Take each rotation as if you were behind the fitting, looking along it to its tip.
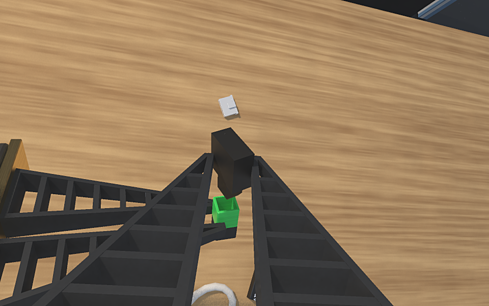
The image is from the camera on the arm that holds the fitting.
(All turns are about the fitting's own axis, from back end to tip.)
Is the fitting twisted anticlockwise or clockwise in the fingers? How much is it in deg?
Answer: 31 deg anticlockwise
